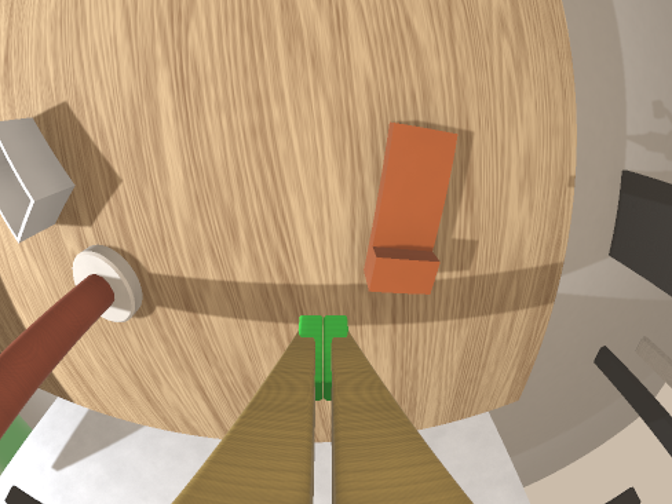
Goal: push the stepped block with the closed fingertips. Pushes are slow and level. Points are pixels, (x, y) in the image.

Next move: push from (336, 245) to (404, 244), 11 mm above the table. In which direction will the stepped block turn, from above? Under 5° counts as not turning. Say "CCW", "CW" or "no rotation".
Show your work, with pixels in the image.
In the image, it goes mostly right.
The center of mass is at (408, 221).
The push's line passes below the center of mass.
Pushing right, below the center of mass, turns it counterclockwise.
Answer: CCW
